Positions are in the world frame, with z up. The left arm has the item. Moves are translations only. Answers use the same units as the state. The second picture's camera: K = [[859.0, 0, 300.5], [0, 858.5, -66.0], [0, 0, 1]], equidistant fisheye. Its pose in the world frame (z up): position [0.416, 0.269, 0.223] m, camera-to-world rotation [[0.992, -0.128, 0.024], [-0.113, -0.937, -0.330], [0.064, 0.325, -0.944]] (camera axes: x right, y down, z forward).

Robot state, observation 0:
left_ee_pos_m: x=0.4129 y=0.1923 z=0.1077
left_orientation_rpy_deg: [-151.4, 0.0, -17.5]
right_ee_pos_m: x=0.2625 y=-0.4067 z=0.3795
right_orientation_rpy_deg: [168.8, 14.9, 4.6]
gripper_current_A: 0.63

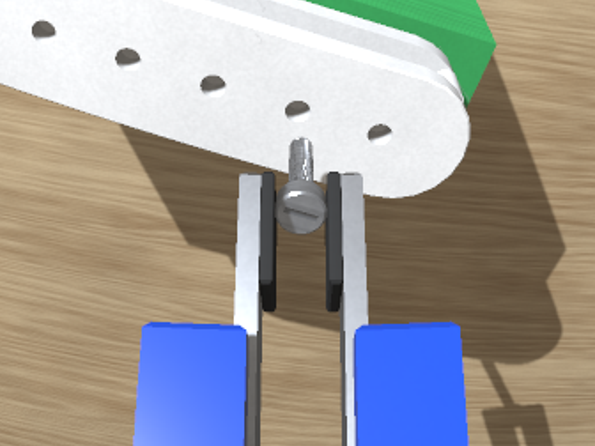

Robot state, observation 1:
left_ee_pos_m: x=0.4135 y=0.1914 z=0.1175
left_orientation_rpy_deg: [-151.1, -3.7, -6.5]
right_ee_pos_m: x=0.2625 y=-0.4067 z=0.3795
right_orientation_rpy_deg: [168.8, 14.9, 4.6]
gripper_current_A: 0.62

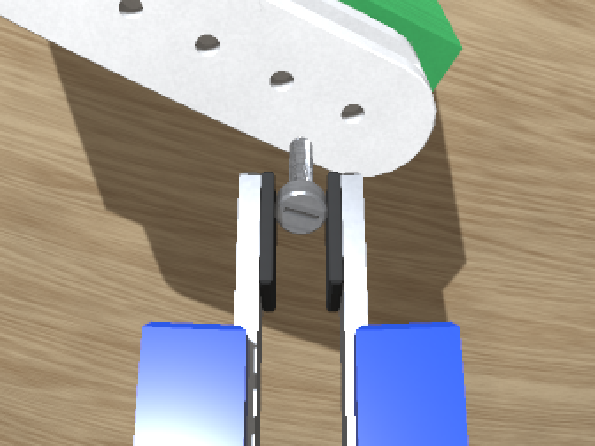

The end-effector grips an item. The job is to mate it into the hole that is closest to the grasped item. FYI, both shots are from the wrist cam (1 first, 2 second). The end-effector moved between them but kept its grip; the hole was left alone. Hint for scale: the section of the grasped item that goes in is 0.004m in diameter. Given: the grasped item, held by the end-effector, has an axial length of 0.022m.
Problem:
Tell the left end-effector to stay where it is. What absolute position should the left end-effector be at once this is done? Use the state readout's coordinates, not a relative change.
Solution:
x=0.4135 y=0.1914 z=0.1175
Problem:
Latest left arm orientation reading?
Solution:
[-151.1, -3.7, -6.5]
